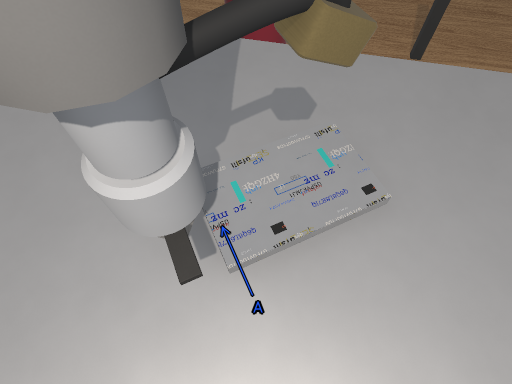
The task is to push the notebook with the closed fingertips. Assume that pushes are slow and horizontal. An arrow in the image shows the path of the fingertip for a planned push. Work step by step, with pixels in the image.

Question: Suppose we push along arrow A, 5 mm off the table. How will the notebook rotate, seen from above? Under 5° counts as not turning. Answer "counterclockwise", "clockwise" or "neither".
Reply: Center of mass: (286, 188)
Path: (252, 295) to (222, 227)
Looking along the push, its line passes 65 mm left of the center of mass.
Pushing on the left turns it clockwise.
Answer: clockwise
